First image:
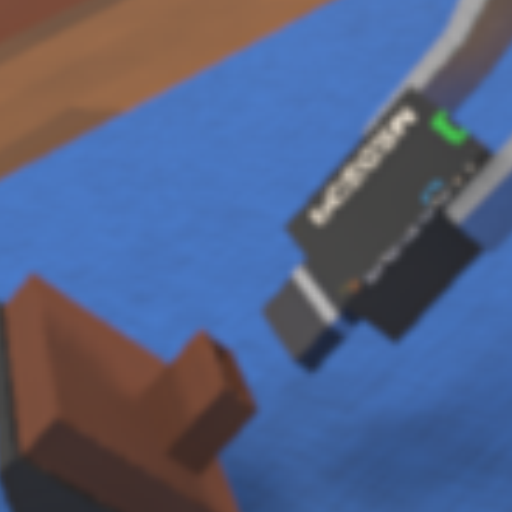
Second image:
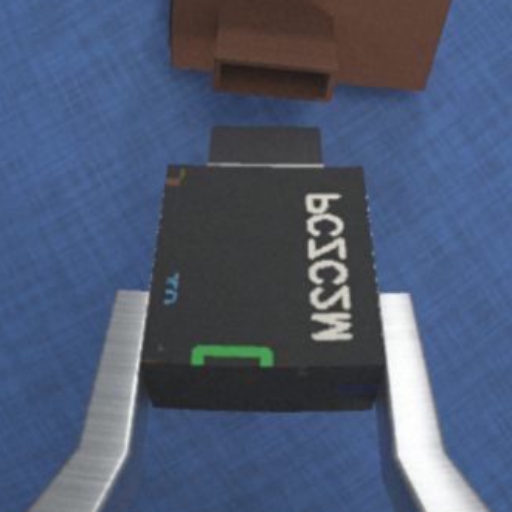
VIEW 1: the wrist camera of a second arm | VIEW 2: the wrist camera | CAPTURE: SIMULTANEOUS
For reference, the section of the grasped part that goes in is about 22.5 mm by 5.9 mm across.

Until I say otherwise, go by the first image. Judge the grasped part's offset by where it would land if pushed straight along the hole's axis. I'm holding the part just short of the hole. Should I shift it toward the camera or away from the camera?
I should shift it toward the camera.
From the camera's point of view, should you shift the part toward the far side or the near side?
The near side
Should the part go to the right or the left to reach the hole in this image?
The left
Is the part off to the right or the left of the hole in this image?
The right
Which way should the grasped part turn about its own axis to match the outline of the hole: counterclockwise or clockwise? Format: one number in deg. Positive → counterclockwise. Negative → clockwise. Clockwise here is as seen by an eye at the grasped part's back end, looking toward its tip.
-6
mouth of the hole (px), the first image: [229, 367]
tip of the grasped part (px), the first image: [285, 342]
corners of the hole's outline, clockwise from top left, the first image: [207, 334], [230, 350], [253, 403], [229, 386]
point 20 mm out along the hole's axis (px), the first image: [291, 300]
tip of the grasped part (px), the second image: [265, 136]
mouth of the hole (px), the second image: [274, 81]
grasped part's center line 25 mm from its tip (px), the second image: [264, 229]
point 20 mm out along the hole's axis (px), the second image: [272, 145]
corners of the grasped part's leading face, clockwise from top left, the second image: [214, 125], [317, 126], [315, 145], [215, 144]
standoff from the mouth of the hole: 12 mm
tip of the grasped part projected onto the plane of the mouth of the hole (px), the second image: [266, 98]
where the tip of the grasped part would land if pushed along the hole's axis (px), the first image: [248, 382]
